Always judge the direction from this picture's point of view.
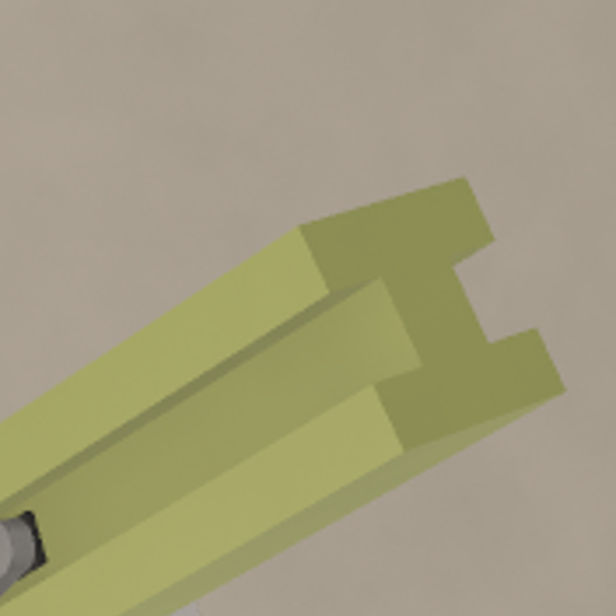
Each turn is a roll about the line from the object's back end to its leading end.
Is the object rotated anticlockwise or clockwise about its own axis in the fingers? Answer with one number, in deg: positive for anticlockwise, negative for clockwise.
11
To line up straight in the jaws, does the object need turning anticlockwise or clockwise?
Clockwise
